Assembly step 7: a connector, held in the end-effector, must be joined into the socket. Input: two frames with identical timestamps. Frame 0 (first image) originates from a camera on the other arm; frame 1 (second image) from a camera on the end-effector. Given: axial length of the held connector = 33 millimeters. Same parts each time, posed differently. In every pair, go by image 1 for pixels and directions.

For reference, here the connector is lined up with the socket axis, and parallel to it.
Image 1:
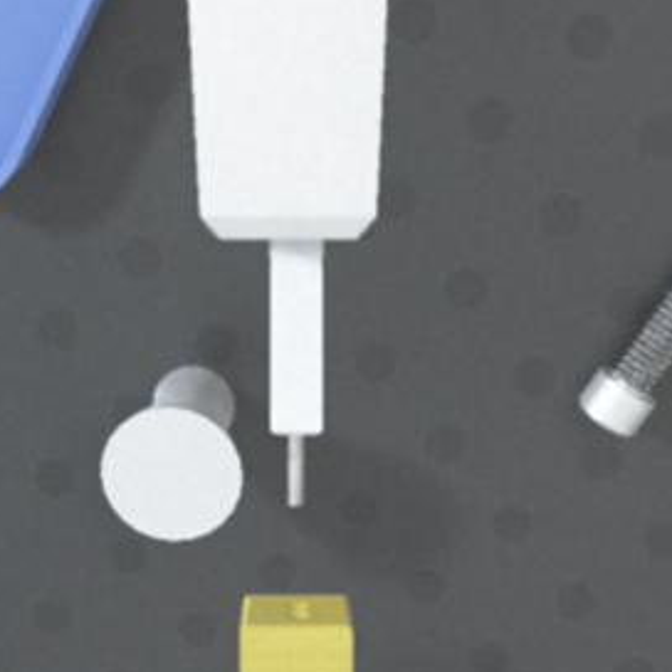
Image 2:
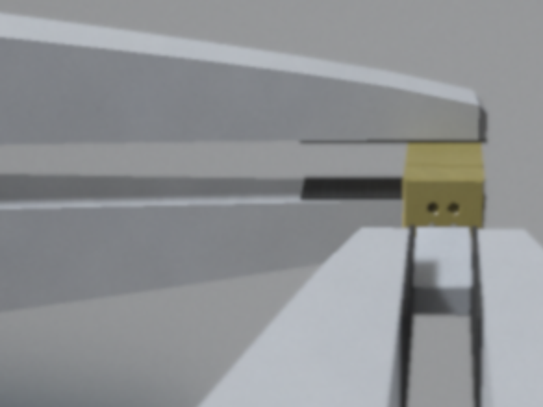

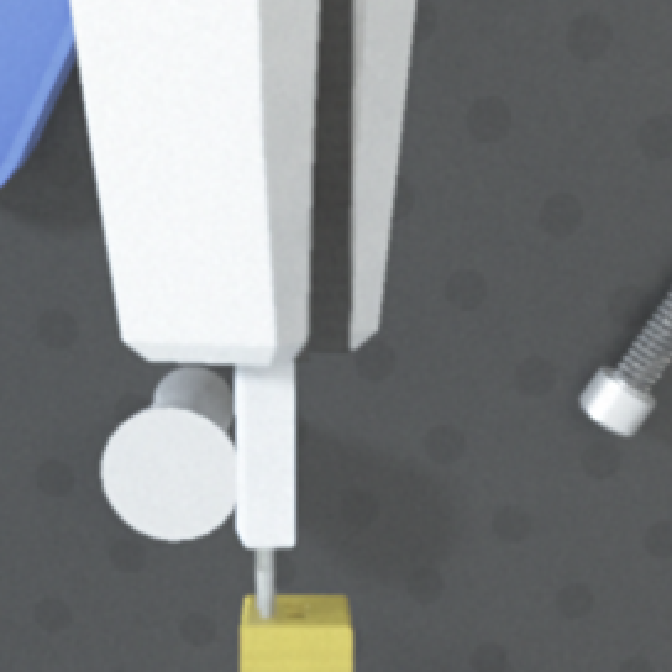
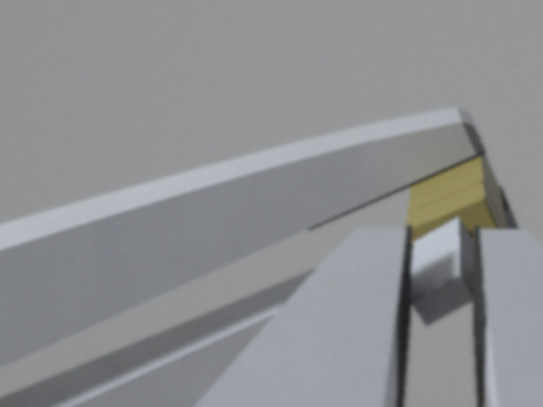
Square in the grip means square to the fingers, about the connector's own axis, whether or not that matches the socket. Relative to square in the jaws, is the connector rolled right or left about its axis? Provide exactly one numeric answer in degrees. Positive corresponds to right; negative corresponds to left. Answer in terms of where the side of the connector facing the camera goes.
31.5

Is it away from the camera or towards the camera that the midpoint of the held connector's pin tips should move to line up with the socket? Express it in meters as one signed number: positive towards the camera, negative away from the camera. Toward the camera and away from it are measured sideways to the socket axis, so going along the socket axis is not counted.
-0.001

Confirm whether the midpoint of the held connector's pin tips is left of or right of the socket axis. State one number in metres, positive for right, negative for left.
-0.003

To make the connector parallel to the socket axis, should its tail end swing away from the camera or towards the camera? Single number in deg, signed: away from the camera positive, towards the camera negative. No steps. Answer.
0.0

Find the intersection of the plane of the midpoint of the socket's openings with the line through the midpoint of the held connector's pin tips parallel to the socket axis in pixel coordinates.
(265, 613)

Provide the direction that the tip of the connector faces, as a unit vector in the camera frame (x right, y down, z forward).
[0.00, 0.96, 0.28]

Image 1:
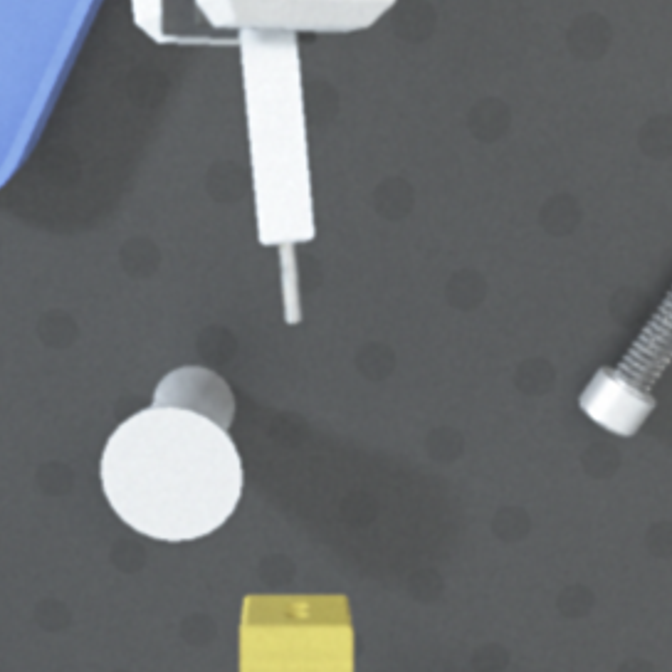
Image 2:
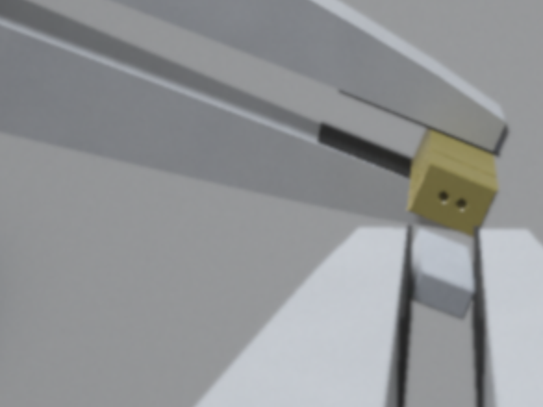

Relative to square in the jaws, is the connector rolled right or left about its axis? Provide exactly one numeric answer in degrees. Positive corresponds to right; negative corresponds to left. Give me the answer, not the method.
-21.3

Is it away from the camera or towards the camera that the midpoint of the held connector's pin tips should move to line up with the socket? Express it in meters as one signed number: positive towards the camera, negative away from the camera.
-0.003

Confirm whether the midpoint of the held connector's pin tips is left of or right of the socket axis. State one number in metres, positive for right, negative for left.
0.000

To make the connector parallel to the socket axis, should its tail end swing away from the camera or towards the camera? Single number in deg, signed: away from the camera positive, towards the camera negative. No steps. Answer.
0.3

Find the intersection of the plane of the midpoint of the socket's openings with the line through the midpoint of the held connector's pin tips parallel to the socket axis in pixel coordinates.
(294, 617)

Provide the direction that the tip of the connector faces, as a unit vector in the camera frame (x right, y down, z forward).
[0.09, 0.95, 0.28]

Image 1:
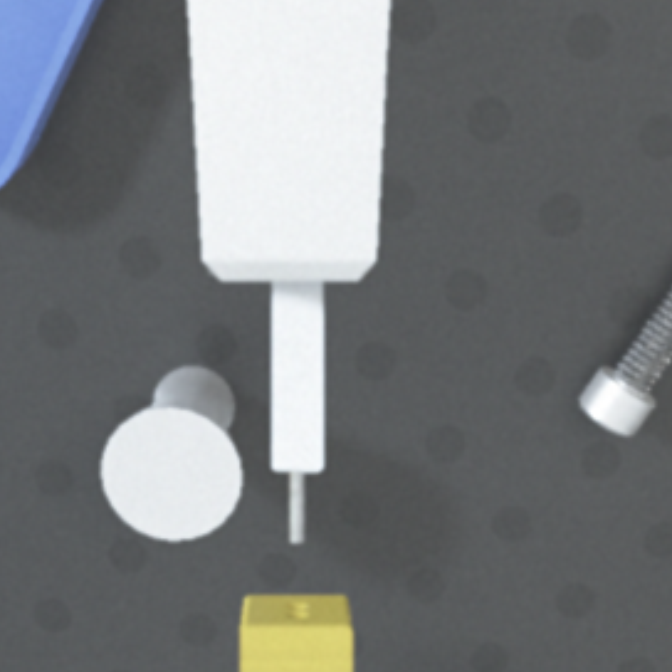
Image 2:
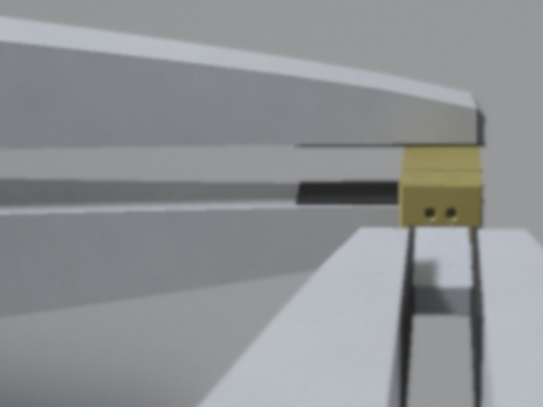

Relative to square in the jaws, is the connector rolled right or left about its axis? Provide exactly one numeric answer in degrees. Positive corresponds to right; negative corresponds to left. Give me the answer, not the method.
0.0

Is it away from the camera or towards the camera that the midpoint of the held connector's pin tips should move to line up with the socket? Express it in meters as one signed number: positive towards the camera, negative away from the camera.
0.000

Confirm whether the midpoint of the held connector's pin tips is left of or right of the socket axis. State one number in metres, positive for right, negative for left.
0.000

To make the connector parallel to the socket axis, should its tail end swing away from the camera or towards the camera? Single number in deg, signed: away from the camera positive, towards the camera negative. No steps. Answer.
-0.4

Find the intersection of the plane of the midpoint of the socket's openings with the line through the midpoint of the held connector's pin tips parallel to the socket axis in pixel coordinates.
(297, 610)

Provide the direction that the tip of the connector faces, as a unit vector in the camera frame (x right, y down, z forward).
[0.00, 0.96, 0.27]

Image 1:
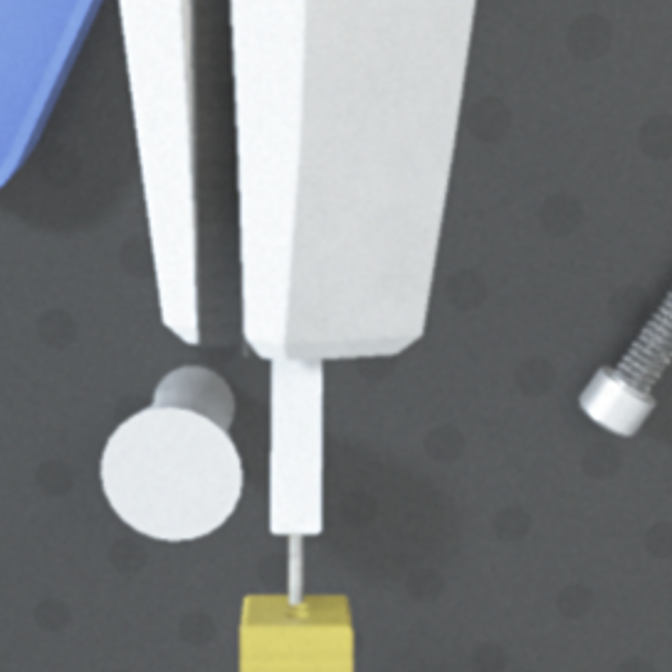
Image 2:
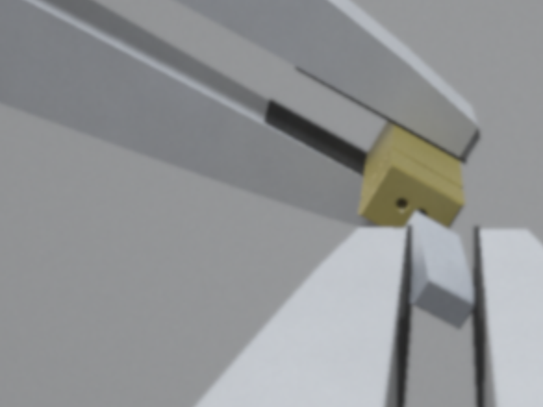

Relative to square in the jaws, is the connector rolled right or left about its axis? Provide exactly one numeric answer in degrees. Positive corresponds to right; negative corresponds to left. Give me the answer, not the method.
-31.6

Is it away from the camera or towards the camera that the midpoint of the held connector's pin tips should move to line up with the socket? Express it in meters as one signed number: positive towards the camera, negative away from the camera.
0.003

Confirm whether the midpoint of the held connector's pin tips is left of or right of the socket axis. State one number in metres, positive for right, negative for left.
0.000

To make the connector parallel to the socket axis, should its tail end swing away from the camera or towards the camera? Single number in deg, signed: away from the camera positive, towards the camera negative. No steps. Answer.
-4.7

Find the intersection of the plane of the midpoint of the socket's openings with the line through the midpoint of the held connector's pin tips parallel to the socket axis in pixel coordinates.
(296, 604)

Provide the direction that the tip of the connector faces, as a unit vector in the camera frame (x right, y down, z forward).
[0.00, 0.98, 0.20]
